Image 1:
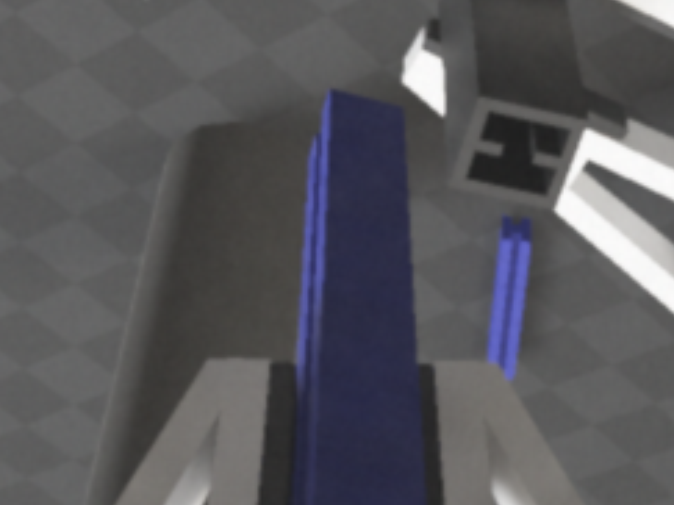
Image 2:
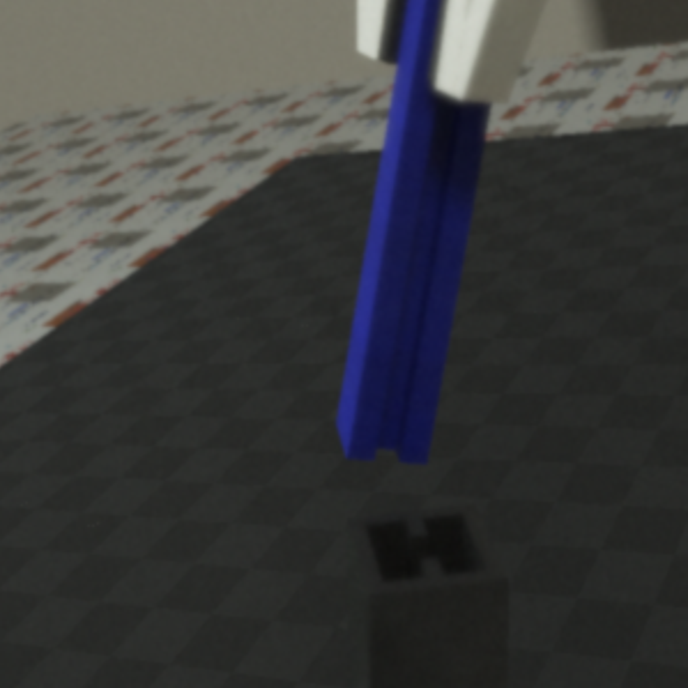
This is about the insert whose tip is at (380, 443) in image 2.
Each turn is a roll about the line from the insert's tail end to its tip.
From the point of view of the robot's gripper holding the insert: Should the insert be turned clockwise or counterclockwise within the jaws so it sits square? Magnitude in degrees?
15 degrees counterclockwise

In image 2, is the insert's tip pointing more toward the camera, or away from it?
Away

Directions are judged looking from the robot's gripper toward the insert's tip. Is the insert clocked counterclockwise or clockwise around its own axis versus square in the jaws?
Clockwise

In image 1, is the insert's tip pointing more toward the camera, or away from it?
Away
